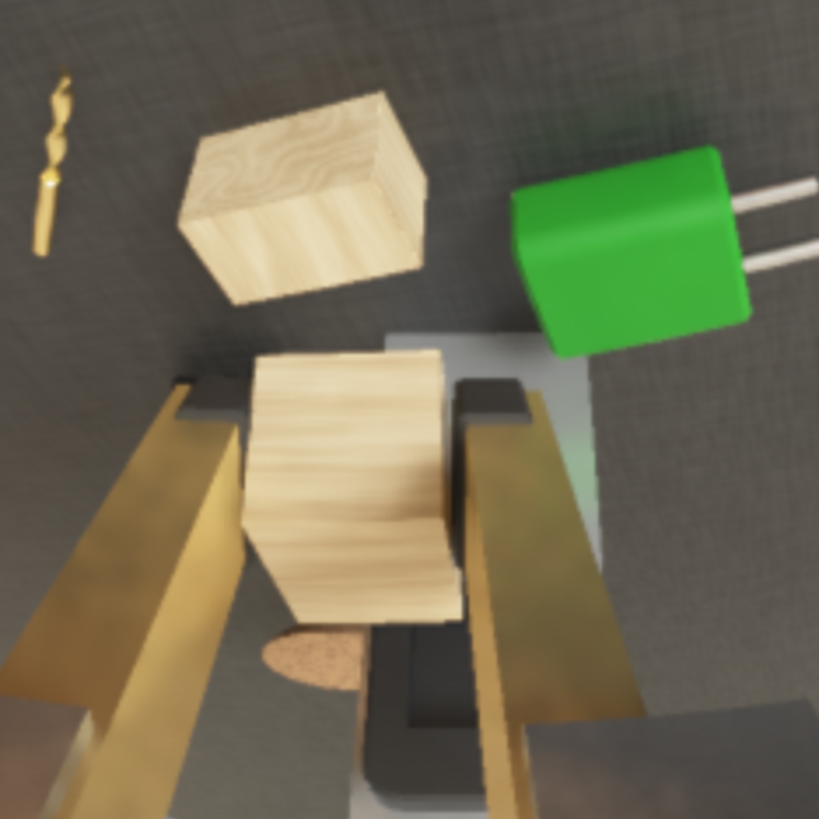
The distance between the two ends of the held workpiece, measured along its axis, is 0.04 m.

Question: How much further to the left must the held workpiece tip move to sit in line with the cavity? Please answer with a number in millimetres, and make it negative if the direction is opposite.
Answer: -13.4

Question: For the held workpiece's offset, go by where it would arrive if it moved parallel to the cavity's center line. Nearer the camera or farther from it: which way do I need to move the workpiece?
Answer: Nearer the camera.

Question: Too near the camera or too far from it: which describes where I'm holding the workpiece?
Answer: Too far from it.

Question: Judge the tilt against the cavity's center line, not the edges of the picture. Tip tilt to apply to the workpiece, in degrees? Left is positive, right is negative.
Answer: +1.9°

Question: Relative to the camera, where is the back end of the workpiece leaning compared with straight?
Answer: Toward the camera

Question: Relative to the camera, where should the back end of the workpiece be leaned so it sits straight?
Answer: Away from the camera

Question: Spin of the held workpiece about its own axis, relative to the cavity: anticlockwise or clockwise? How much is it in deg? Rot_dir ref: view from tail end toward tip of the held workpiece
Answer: anticlockwise, 2.1°
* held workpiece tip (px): (381, 550)
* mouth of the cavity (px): (479, 666)
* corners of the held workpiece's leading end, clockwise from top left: (306, 483), (458, 478), (461, 619), (299, 622)
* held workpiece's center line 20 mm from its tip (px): (364, 498)
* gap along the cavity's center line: 42.3 mm
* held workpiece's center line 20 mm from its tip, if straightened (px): (367, 485)
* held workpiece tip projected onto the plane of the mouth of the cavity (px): (402, 650)
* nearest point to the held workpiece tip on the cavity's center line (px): (473, 567)
